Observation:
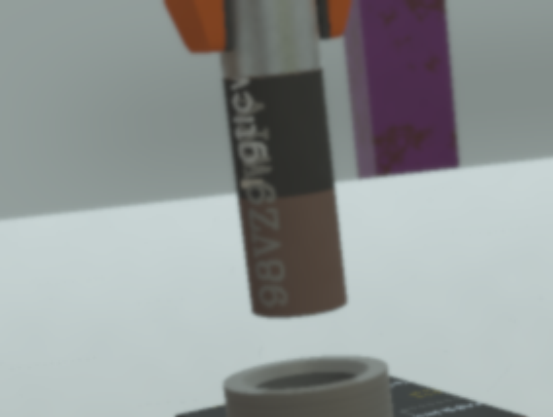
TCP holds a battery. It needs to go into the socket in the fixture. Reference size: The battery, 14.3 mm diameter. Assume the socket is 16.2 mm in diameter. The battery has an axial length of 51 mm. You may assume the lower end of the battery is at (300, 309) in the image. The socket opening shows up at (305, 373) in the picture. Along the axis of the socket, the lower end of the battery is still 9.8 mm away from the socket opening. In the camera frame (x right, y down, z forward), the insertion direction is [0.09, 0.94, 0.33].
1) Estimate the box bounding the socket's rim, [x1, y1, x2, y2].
[251, 361, 358, 386]
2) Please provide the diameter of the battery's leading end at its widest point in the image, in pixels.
97
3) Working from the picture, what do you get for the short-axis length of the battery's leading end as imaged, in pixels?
17
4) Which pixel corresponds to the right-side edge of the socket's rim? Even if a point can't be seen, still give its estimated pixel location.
(358, 367)
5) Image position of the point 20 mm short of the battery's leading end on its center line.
(283, 171)
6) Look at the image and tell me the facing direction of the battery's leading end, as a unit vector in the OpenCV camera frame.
[0.09, 0.94, 0.33]
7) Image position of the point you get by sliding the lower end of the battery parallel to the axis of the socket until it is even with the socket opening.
(307, 374)
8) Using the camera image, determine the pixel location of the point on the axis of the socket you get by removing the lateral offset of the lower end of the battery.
(297, 308)
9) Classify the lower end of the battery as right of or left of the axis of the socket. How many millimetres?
0.3 mm right
